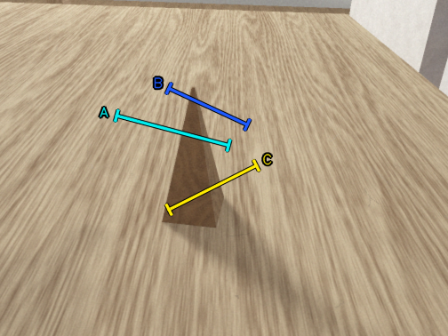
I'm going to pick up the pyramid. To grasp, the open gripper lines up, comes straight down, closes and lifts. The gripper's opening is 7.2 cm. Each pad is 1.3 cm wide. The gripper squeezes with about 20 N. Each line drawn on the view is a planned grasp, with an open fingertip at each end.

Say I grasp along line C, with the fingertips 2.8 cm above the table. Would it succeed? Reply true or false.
false
